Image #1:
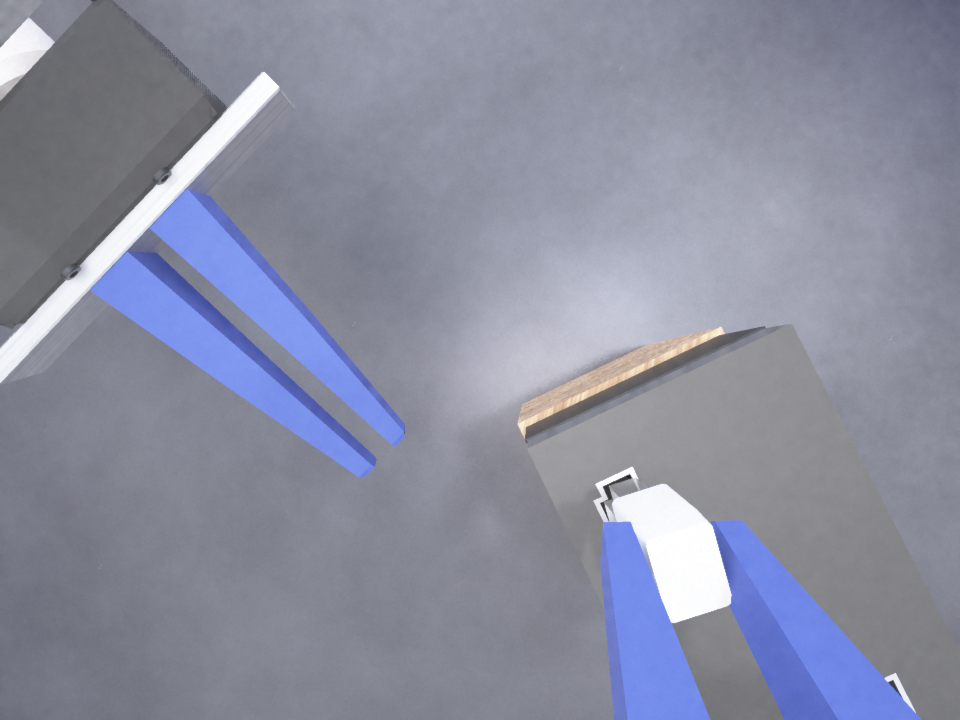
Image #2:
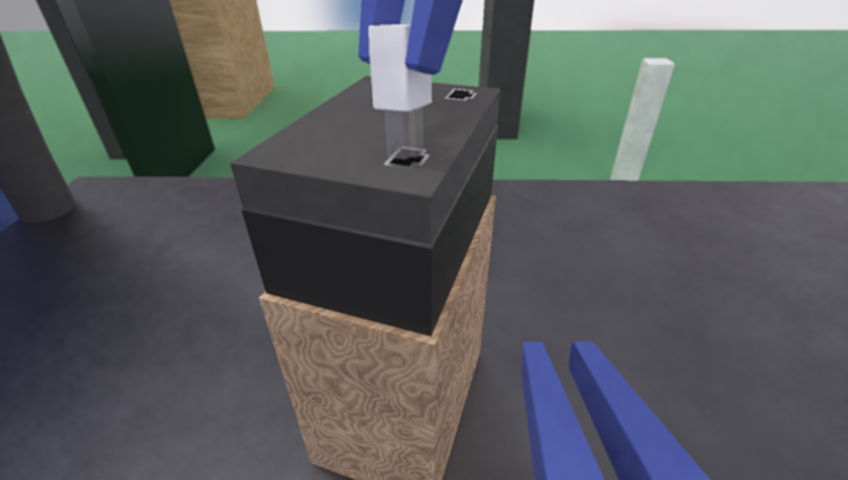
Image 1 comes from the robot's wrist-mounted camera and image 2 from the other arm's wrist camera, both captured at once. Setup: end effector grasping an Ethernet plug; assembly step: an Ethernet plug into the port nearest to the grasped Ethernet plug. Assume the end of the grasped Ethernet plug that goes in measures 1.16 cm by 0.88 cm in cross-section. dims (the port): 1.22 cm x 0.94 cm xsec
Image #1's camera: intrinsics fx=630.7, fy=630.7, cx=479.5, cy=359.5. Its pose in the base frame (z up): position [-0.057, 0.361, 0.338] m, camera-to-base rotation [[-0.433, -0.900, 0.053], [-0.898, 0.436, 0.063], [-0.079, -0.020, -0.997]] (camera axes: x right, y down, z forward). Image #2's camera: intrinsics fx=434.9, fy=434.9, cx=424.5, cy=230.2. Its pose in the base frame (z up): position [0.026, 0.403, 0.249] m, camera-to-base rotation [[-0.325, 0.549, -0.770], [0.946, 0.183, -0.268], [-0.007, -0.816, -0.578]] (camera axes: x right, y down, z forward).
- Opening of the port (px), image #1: [627, 503]
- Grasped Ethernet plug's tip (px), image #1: [628, 504]
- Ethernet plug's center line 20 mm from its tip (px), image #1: [656, 535]
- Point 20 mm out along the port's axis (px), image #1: [642, 523]
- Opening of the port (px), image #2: [405, 157]
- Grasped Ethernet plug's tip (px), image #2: [405, 153]
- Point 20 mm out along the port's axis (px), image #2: [403, 96]
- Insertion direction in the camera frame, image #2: [0.01, 0.82, 0.58]
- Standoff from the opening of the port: 1.2 mm
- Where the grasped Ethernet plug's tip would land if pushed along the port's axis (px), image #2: [405, 157]
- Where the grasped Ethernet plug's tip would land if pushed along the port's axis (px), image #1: [628, 503]

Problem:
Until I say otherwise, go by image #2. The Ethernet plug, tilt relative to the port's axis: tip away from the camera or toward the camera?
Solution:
Toward

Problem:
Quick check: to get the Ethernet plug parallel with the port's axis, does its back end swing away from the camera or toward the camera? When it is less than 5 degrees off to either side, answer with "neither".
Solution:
Toward

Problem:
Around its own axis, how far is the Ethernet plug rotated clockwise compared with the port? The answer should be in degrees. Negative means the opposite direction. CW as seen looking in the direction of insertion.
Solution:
9

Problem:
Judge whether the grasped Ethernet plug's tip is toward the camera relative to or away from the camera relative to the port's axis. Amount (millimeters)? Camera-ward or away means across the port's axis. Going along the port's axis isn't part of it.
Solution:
0.1 mm away

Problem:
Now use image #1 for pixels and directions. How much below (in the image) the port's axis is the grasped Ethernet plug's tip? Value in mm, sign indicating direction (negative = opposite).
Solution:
0.0
